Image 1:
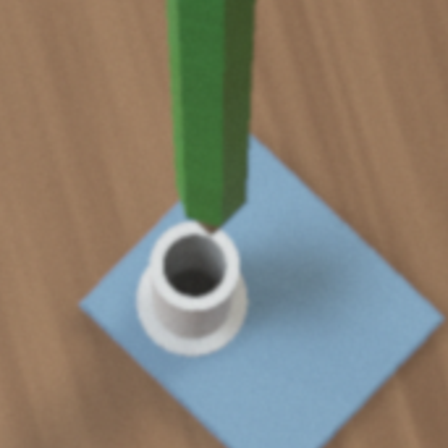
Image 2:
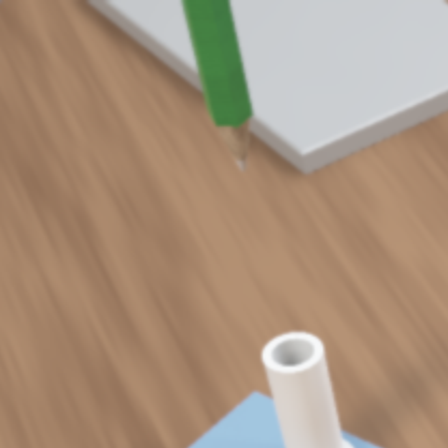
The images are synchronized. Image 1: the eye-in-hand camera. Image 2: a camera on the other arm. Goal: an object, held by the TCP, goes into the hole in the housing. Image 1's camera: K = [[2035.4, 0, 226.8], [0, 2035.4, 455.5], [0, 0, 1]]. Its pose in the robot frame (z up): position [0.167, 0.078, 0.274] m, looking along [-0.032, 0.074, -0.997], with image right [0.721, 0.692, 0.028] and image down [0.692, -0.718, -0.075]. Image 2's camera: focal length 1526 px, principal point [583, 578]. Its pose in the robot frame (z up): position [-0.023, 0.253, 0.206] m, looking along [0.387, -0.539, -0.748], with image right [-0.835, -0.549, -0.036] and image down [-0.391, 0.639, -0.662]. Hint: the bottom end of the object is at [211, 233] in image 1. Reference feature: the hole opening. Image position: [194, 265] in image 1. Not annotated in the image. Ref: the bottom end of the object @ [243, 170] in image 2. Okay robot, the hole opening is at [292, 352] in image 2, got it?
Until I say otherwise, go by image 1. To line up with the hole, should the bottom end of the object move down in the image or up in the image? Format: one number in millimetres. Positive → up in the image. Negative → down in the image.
2.8
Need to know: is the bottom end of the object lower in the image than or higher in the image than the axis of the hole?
lower
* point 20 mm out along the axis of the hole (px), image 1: [196, 235]
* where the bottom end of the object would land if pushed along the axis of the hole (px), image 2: [284, 343]
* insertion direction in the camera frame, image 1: [-0.03, 0.08, 1.00]
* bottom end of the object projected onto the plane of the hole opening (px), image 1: [205, 288]
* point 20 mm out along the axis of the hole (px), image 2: [271, 260]
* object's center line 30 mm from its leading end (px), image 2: [207, 10]
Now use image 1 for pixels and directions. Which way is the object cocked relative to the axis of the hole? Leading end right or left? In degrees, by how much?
right, 1.2°
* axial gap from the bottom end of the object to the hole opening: 36.1 mm
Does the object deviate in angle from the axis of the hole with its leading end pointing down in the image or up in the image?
down
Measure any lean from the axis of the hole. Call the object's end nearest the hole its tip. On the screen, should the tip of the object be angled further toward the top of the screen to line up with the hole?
Yes
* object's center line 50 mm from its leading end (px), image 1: [210, 20]
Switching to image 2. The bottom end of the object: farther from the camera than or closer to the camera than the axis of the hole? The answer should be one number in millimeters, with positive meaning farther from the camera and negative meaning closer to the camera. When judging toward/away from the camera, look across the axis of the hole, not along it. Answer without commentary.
2.9
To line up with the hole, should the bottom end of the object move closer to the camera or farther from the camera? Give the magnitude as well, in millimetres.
closer, 2.9 mm
